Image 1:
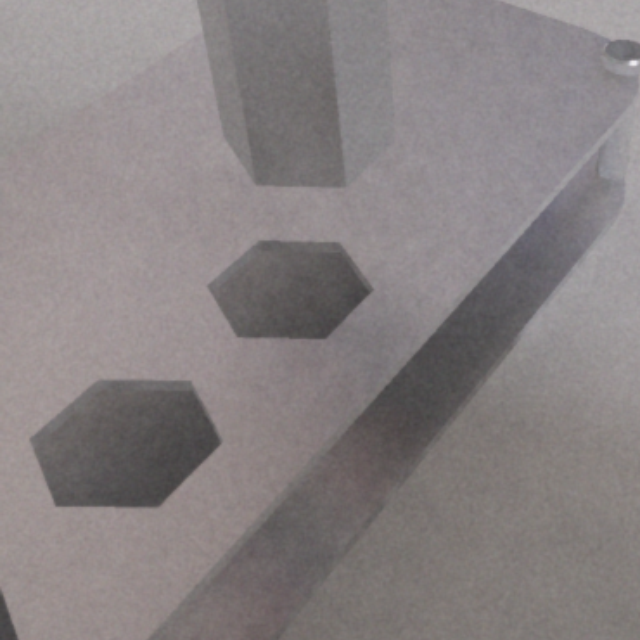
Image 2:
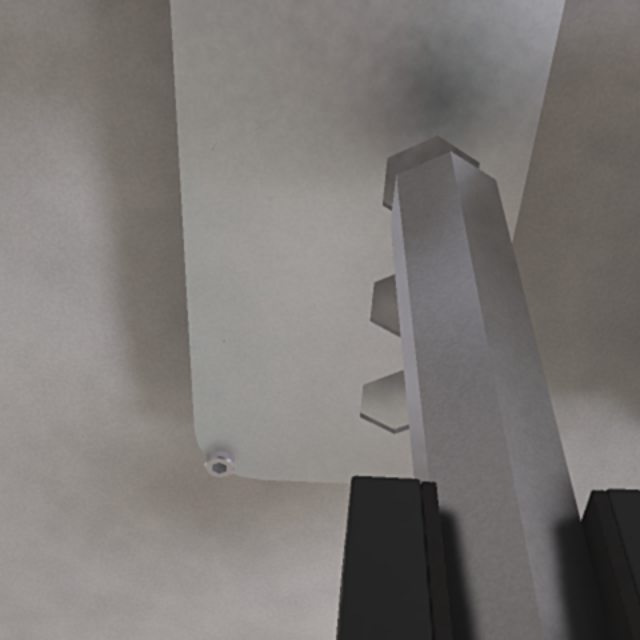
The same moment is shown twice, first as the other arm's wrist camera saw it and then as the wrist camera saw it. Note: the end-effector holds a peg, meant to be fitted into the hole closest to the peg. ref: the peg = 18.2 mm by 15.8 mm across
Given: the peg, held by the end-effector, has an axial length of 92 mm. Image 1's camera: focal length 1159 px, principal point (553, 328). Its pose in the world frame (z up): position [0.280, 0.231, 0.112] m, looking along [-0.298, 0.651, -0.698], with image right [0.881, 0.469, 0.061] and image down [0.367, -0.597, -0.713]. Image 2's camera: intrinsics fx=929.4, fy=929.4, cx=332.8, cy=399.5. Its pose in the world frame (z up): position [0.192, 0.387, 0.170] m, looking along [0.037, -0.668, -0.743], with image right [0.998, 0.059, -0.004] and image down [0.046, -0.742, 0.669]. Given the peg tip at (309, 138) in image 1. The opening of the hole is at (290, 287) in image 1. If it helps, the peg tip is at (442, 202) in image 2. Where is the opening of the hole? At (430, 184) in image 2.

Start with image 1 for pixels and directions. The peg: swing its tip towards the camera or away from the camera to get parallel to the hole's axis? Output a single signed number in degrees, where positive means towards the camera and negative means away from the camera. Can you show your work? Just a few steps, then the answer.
Tip at (309, 138)
10 mm back along its center line: (299, 59)
If it were straight, that would be at (301, 56)
The difference has a component of 2.5 px towards the camera
At about 5.32 px/mm, that's 2.5 / 5.32 = 0.5 mm
Its tail end leans asin(0.5 / 10) = 3° that way, so its tip points away from the camera
Final answer: 3
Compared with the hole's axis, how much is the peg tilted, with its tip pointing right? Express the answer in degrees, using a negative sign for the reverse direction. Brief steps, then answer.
Tip at (309, 138)
10 mm back along its center line: (299, 59)
If it were straight, that would be at (301, 56)
The difference has a component of 2.0 px left
At about 10.1 px/mm, that's 2.0 / 10.1 = 0.2 mm
Its tail end leans asin(0.2 / 10) = 1° that way, so its tip points right
Final answer: 1
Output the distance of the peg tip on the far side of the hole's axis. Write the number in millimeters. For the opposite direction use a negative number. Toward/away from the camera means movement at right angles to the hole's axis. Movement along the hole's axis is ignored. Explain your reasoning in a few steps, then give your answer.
Image 1: tip at (309, 138), hole at (290, 287)
Image 2: tip at (442, 202), hole at (430, 184)
Let g be the gap along the axis, d the offset away from image 1's camera, and s the offset to the right in image 1
s ≈ 3.9 mm
In image 1 it looks 15.6 mm out along the axis: 0.74 g + 0.67 d - 0.01 s = 15.6
In image 2 it looks 3.1 mm out along the axis: 0.49 g - 0.78 d - 0.38 s = 3.1
Solving: g = 16.9 mm, d = 4.7 mm
Final answer: 4.7
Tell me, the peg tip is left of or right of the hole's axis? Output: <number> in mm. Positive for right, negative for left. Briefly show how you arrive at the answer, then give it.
Tip at (309, 138), hole at (290, 287)
Gap along the axis ≈ 16.8 mm
Pushed straight in, it lands at (322, 257)
Its miss has a component of 34.6 px right
Scale that way ≈ 8.85 px/mm
Offset = 34.6 / 8.85 = 3.9 mm
Final answer: 3.9
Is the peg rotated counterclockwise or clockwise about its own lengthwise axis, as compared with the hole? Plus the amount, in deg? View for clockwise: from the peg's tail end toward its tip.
0°
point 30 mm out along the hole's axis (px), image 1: (260, 56)
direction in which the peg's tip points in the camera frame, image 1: [-0.05, 0.68, 0.73]
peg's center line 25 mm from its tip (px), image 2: (458, 300)
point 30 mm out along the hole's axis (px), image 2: (444, 281)
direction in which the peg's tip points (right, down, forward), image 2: [-0.01, -0.70, 0.71]
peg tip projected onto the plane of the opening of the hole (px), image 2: (434, 152)
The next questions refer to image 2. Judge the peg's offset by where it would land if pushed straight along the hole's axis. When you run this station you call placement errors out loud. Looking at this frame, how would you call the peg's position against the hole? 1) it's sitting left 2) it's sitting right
2
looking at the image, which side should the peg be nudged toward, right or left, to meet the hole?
left
